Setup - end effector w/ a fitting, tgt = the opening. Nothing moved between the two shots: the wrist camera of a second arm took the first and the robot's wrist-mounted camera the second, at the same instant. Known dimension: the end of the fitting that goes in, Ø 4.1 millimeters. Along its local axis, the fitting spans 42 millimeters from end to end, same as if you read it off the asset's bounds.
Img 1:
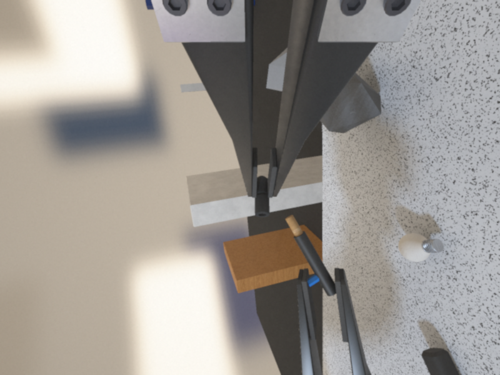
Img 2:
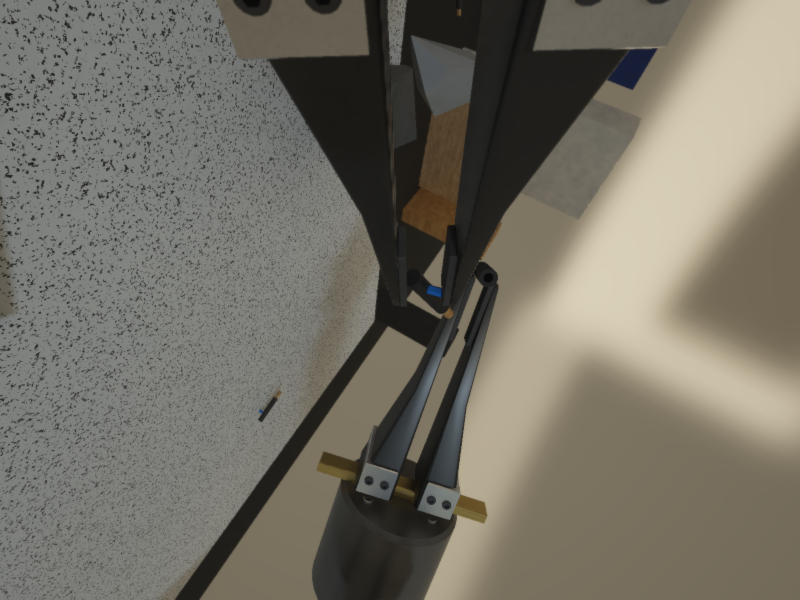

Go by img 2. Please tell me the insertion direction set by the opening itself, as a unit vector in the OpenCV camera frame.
[0.04, -0.21, 0.98]

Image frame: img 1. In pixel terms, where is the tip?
(288, 216)

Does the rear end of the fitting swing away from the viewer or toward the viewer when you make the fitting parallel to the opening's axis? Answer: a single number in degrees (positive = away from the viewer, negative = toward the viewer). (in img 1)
-28.3

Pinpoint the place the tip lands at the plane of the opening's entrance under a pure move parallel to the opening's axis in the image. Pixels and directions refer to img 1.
(287, 201)

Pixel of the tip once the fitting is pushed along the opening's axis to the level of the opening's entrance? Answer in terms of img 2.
(447, 309)

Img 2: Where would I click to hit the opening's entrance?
(488, 277)

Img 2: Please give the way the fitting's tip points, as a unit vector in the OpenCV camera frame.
[0.40, 0.34, 0.85]

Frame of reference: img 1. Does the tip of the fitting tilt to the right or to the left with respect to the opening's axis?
left

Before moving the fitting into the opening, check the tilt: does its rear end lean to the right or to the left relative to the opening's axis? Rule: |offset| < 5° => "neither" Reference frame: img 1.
right

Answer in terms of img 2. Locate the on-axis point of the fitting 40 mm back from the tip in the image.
(414, 279)

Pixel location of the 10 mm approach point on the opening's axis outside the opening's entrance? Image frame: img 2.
(492, 282)

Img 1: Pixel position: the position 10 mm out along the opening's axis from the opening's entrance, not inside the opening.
(262, 232)

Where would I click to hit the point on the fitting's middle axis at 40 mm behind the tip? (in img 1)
(330, 288)

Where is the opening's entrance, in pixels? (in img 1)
(262, 214)

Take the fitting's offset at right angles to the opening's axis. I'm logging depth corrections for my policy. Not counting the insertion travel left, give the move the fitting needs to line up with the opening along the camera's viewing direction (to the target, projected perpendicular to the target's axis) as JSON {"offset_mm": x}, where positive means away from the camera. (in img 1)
{"offset_mm": 18}

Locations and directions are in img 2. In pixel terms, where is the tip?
(449, 313)

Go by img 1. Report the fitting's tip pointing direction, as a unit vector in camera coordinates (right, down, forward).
[-0.50, -0.86, 0.02]

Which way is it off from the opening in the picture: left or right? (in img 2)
Left

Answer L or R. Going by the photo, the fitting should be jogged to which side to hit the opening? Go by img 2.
R
